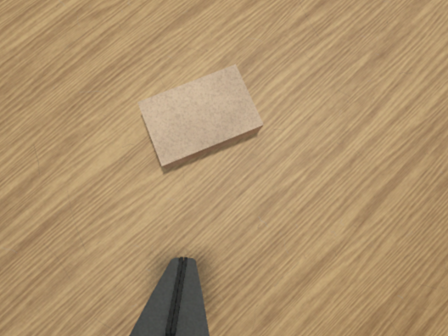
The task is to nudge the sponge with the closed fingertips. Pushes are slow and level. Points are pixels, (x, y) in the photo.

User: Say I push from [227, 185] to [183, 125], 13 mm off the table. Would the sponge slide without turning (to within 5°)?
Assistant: No
